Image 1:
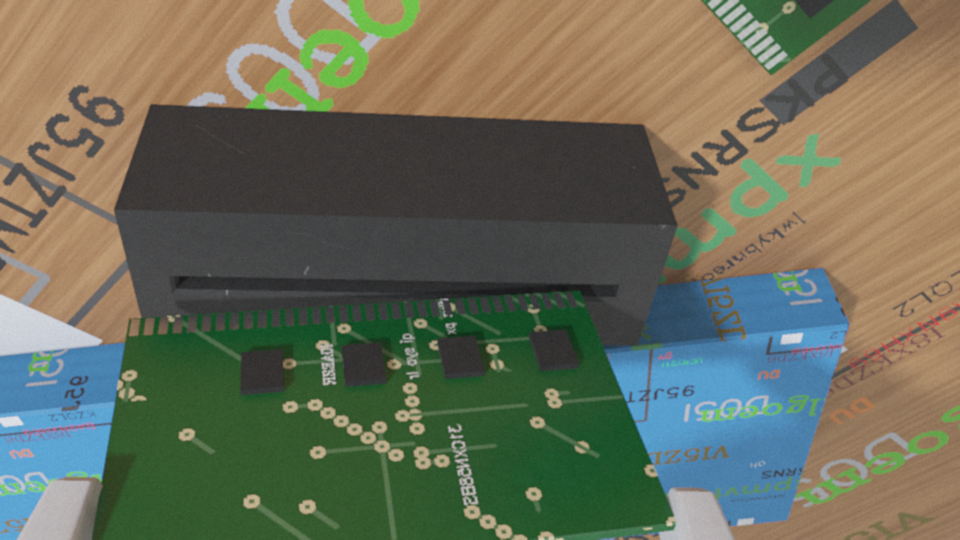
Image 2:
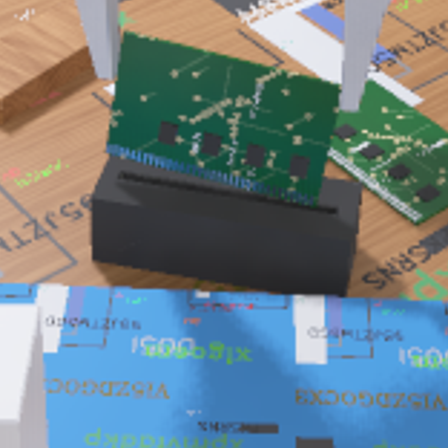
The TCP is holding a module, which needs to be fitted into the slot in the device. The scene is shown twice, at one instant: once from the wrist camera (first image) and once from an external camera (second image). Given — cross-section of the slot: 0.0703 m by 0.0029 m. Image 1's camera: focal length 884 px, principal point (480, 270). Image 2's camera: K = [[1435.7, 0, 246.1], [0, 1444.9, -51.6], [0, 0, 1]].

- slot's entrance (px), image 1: (402, 289)
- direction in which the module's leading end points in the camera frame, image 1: [-0.19, -0.63, 0.76]
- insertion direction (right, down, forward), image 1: [-0.07, -0.70, 0.71]
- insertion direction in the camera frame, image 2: [-0.04, 0.86, 0.51]
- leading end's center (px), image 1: (365, 307)
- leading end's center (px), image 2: (210, 179)
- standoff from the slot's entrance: 4.1 mm
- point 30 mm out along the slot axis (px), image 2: (230, 116)
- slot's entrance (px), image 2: (227, 192)
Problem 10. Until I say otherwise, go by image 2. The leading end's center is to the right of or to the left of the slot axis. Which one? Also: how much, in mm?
5.6 mm left
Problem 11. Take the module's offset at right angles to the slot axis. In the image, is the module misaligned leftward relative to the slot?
Yes
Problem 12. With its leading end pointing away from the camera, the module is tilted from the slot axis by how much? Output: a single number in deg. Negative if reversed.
-4
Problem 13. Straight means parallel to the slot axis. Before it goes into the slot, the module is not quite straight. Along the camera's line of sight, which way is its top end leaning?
Away from the camera
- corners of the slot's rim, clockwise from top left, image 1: (173, 278), (619, 287), (615, 299), (176, 291)
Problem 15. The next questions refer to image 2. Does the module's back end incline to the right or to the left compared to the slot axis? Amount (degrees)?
7° right
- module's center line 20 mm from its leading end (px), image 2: (220, 126)
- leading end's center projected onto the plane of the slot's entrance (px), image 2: (209, 189)
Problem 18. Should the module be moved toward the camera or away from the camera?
toward the camera
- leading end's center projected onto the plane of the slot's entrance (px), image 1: (366, 288)
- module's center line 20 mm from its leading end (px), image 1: (378, 402)
